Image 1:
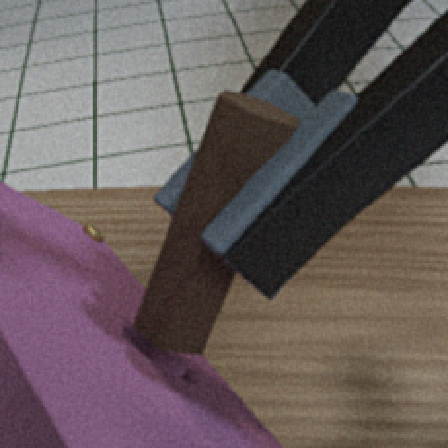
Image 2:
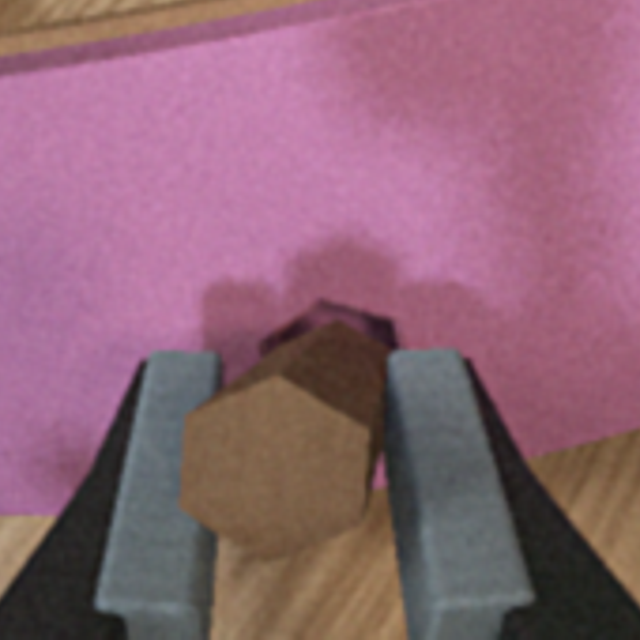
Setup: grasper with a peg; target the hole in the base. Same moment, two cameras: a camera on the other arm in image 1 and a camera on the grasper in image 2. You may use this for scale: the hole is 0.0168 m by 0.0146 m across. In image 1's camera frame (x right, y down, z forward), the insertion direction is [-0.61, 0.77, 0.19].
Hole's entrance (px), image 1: [159, 352]
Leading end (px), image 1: [172, 332]
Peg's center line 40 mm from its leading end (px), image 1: [256, 115]
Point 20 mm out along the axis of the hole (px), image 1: [229, 260]
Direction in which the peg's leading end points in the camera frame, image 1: [-0.35, 0.82, 0.46]
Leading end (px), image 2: [334, 380]
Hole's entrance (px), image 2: [336, 366]
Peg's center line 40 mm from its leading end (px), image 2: [275, 467]
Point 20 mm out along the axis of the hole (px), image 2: [333, 463]
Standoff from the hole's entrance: 4.3 mm
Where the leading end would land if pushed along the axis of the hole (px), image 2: [335, 362]
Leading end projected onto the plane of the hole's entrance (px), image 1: [157, 351]
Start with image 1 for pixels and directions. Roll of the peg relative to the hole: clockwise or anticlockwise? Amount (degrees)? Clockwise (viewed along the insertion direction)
Clockwise, 12.5°
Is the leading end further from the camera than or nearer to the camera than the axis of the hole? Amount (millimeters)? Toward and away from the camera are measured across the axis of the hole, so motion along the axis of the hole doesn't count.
Nearer, 0.4 mm
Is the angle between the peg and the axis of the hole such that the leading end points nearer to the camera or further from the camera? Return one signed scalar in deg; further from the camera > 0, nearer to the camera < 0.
+16.5
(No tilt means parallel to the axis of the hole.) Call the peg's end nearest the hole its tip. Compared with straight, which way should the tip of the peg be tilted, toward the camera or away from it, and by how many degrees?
Toward the camera, 16.5°
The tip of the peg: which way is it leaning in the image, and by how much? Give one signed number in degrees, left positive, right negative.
-14.5°
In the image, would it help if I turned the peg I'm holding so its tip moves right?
No
